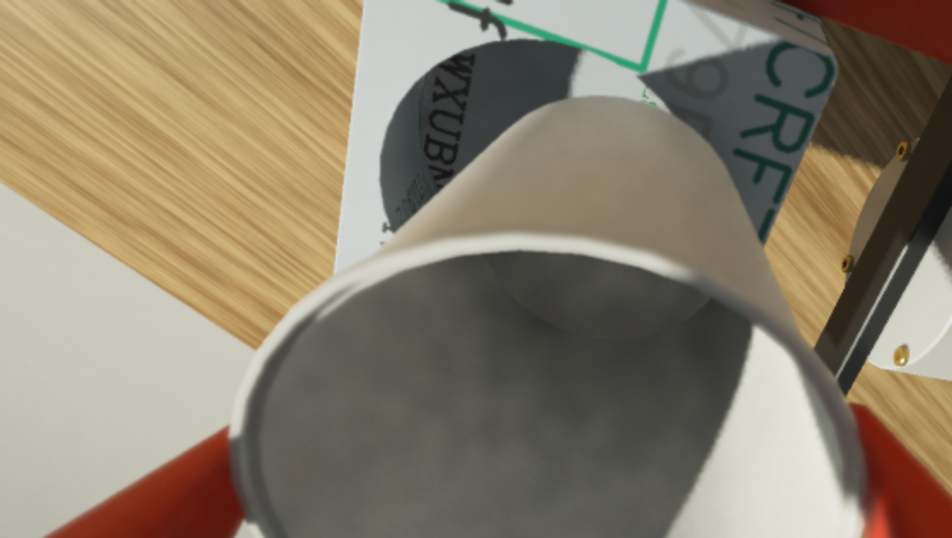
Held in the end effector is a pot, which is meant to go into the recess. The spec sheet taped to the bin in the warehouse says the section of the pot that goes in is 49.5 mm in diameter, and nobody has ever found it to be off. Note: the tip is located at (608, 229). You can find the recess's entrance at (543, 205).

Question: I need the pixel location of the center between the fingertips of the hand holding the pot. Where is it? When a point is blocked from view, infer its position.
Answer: (571, 411)

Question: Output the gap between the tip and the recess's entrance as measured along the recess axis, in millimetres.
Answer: 5 mm

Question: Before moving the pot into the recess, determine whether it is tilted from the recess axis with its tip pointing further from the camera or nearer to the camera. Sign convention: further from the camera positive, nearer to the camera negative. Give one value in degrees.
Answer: 0

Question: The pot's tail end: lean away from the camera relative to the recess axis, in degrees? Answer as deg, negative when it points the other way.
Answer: 0

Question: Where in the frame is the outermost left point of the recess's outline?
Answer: (380, 159)

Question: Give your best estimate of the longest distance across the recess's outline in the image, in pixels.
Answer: 332 px

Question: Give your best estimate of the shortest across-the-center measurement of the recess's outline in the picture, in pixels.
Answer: 290 px

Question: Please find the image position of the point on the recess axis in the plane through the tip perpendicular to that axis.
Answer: (539, 217)
